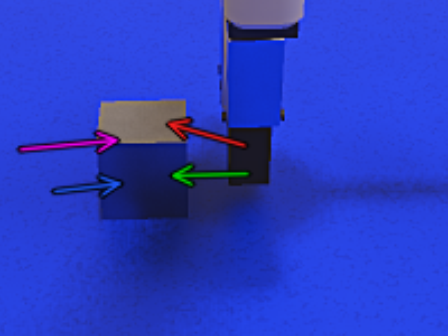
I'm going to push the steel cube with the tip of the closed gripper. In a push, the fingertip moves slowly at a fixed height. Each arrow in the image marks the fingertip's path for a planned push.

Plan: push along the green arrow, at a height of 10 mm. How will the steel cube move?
It slides along with almost no turn.
